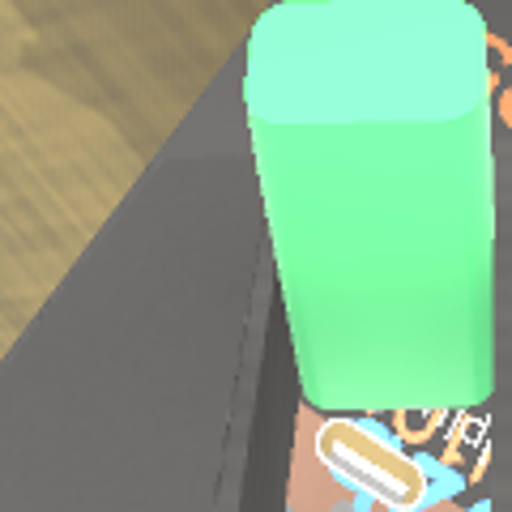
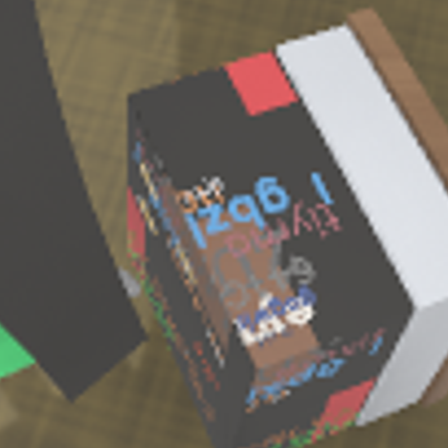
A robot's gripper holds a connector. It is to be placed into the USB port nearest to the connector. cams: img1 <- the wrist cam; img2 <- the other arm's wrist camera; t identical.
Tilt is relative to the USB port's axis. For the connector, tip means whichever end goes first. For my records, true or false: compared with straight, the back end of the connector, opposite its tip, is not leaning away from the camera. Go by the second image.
True

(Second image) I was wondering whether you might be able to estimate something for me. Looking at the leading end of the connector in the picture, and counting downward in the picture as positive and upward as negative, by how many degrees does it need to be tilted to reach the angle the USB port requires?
+5°

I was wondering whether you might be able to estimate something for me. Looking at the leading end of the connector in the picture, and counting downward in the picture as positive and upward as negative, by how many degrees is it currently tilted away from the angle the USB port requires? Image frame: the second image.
-5°

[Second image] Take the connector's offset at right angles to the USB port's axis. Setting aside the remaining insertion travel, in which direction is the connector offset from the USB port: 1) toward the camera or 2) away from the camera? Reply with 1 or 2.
2

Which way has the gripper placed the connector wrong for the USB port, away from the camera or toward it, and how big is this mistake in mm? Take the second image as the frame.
Away from the camera, 1 mm.

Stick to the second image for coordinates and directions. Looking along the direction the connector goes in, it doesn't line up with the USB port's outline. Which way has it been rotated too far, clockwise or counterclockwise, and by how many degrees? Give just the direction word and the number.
counterclockwise 28

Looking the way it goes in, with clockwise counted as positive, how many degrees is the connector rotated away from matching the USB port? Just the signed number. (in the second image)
-28
